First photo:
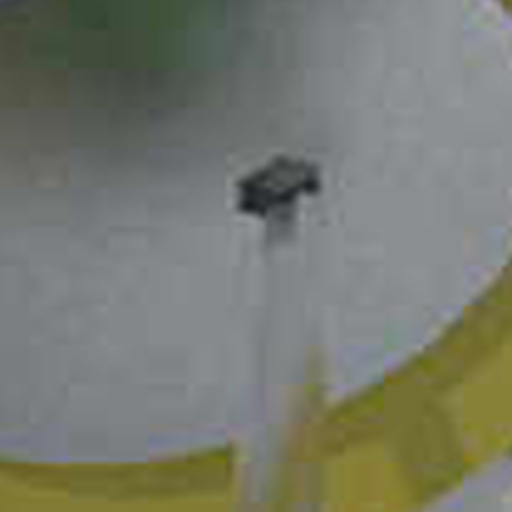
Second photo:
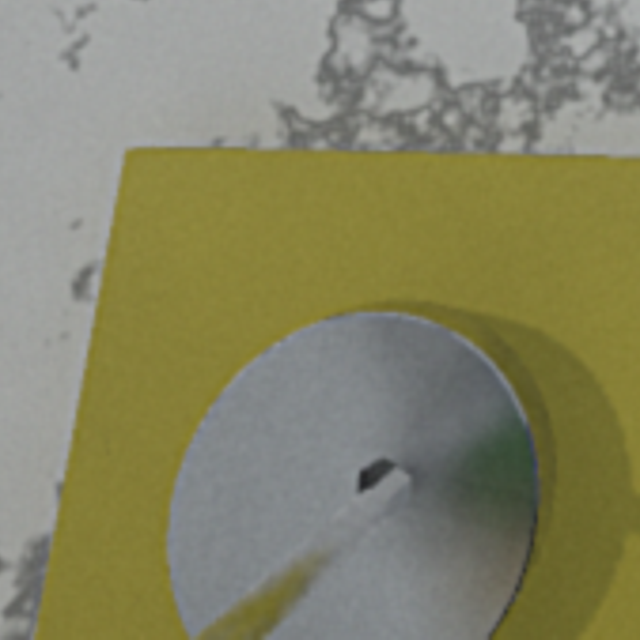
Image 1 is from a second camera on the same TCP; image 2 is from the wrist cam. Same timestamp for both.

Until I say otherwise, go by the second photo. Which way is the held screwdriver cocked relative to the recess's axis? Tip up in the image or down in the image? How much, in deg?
0°
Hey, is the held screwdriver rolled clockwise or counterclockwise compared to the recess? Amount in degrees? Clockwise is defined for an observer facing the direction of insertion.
0°
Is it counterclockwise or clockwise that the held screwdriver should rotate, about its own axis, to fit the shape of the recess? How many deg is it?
0°
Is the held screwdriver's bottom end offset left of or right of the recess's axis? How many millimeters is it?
Right, 2.4 mm
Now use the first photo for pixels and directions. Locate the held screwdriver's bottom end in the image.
(296, 216)
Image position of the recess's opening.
(280, 191)
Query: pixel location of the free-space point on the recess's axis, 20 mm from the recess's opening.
(271, 300)
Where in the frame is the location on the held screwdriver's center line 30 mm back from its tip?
(285, 396)
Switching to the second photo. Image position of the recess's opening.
(379, 484)
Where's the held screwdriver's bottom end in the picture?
(395, 487)
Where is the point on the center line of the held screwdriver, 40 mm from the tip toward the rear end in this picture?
(263, 609)
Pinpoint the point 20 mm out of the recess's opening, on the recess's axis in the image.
(319, 536)
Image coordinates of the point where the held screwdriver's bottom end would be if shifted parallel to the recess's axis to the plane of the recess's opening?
(397, 484)
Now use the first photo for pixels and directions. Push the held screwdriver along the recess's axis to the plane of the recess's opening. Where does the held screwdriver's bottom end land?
(296, 211)
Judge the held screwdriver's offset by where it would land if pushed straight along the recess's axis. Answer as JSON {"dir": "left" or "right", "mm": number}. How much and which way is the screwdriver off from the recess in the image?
{"dir": "right", "mm": 1.2}
